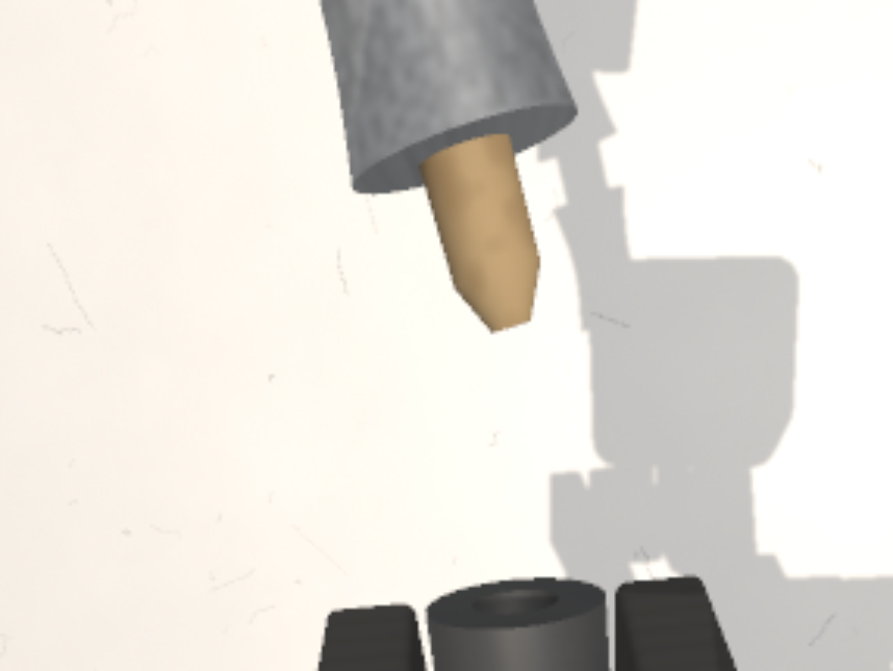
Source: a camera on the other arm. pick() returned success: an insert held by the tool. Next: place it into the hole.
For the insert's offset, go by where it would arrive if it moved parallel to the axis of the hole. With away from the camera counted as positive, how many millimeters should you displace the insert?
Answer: 2.8 mm
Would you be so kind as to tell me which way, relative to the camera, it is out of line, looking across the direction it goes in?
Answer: Toward the camera
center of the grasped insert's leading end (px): [511, 327]
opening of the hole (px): [515, 601]
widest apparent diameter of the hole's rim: 85 px
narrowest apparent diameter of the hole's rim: 23 px
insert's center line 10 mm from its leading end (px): [472, 183]
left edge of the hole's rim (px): [473, 605]
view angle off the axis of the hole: 75°
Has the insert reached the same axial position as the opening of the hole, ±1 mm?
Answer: no
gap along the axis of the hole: 22.8 mm
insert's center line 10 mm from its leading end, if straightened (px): [498, 177]
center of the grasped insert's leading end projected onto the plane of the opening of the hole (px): [536, 607]
